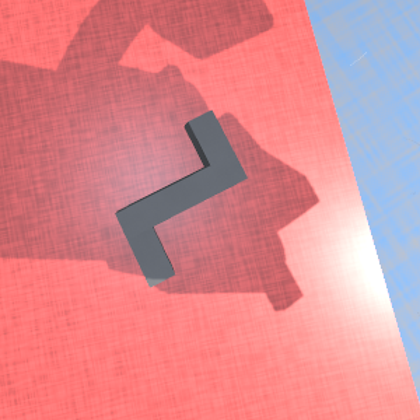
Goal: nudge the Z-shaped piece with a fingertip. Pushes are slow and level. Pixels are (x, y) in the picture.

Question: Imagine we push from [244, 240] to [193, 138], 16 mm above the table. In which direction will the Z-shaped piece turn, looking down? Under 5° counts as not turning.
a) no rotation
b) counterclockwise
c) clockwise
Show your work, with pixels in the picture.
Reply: In the picture, it goes mostly up.
The center of mass is at [179, 195].
The push's line passes right of the center of mass.
Pushing up, right of the center of mass, turns it counterclockwise.
Answer: b
